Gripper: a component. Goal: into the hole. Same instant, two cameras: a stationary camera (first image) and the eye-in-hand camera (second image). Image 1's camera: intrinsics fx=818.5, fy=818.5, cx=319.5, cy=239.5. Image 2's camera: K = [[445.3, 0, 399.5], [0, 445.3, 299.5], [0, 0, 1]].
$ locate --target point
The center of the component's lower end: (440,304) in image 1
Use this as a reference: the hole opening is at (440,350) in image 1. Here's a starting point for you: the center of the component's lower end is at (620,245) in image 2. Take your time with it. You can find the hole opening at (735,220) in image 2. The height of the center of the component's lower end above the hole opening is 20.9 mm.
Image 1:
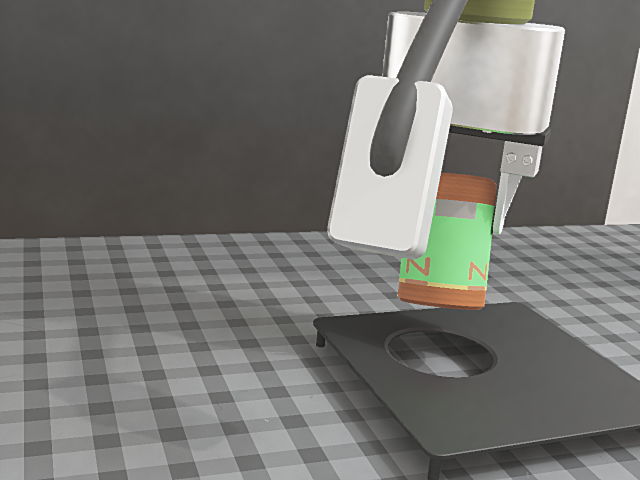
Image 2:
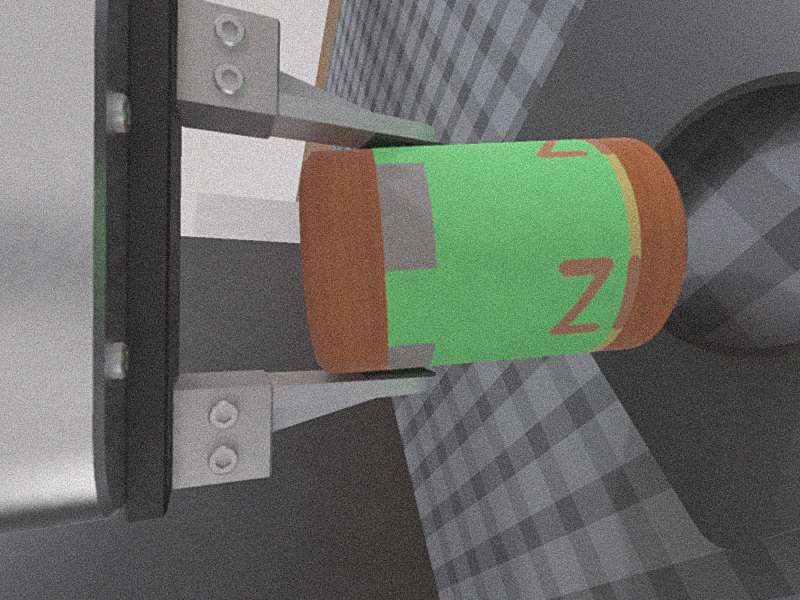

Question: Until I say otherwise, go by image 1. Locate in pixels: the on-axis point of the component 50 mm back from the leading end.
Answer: (449,212)
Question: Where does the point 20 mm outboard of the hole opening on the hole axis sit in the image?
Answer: (445,316)
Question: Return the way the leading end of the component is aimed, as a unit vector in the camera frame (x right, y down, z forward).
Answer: [-0.10, 0.99, 0.00]
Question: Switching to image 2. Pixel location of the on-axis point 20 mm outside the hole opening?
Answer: (672,212)
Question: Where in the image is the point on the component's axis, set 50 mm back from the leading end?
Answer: (402,260)
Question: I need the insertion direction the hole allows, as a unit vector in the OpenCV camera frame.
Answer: [0.93, 0.01, 0.38]
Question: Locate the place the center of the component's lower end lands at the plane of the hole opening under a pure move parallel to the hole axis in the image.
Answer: (682,250)
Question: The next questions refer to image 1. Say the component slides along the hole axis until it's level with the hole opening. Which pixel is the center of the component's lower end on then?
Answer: (435,339)
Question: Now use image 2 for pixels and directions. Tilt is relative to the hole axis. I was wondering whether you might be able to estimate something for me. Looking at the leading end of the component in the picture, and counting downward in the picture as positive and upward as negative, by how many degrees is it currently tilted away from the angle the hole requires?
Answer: -9°
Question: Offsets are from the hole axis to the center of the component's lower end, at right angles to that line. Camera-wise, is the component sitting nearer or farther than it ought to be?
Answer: farther
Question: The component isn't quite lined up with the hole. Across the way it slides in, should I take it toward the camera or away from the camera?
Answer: toward
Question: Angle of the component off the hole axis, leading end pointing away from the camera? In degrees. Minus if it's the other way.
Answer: -16
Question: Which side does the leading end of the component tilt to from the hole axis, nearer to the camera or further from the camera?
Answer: nearer
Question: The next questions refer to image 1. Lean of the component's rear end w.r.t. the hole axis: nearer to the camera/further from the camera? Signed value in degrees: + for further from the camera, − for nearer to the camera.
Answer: +18
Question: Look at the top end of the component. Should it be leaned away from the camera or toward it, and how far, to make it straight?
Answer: Toward the camera, 18 degrees
